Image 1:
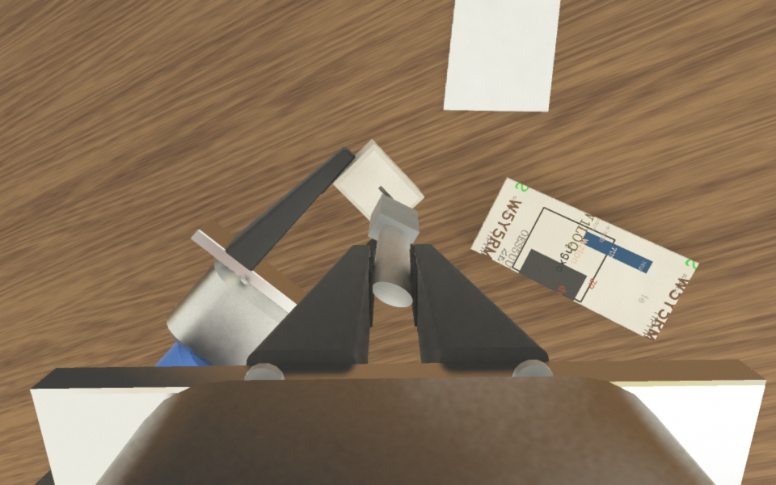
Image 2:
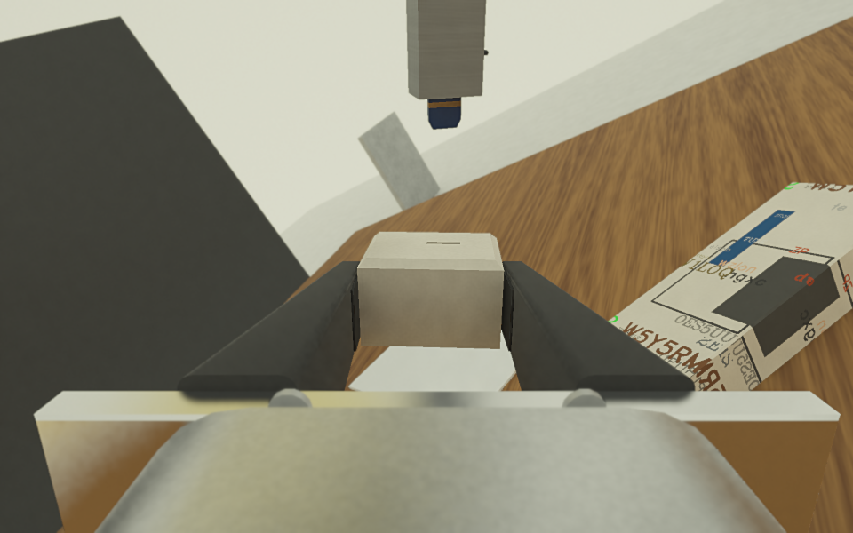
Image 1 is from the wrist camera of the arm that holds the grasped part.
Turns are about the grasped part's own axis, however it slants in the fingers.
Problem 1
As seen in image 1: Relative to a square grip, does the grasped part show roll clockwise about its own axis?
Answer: Yes

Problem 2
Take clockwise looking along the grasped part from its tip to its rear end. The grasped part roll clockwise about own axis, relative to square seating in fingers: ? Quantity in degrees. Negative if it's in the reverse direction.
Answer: -28
